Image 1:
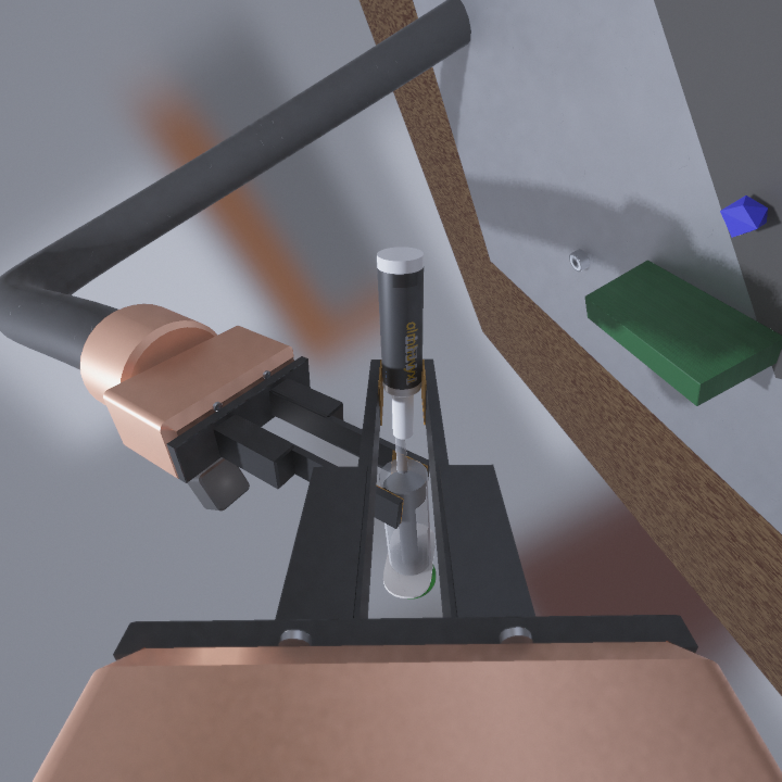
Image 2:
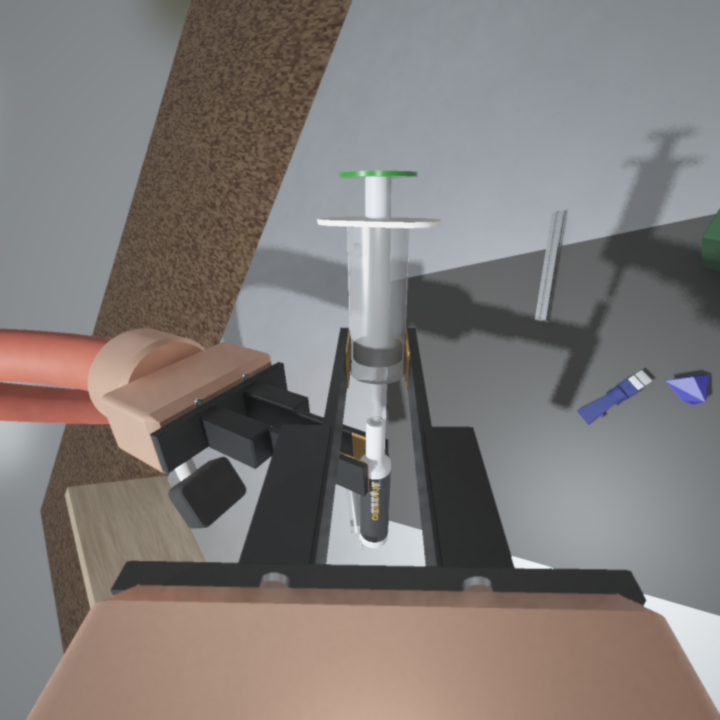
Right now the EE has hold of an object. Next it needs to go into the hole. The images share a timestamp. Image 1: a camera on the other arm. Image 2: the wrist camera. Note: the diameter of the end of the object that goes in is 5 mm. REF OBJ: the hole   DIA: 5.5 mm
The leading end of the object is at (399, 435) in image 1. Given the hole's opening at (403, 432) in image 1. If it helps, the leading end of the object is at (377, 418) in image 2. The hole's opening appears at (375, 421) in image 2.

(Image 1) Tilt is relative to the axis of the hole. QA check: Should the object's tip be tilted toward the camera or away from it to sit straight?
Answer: The tip should be tilted 2° toward the camera.
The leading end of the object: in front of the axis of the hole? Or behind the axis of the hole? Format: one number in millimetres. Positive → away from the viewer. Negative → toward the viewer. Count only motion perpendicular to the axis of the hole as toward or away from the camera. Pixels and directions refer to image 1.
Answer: 1.5
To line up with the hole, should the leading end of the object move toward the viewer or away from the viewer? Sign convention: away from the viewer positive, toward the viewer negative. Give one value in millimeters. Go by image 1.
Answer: -1.5
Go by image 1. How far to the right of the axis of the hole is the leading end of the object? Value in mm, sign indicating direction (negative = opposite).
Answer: -1.4
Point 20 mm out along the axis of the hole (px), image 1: (403, 466)
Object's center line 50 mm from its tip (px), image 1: (406, 516)
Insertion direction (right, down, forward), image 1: [-0.01, -0.82, -0.57]
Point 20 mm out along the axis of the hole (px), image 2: (376, 383)
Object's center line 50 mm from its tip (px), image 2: (377, 308)
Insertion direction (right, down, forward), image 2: [-0.01, 0.89, 0.45]
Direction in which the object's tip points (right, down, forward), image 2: [0.00, 0.92, 0.39]
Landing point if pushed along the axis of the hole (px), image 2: (377, 424)
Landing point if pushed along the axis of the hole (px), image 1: (399, 430)
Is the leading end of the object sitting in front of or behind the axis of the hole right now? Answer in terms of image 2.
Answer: In front
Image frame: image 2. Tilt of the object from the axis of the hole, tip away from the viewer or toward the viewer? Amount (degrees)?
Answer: Toward, 4°
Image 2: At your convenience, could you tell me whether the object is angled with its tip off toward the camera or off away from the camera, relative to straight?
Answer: Toward
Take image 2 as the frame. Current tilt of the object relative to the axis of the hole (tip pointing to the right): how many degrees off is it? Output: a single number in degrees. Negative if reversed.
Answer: 1
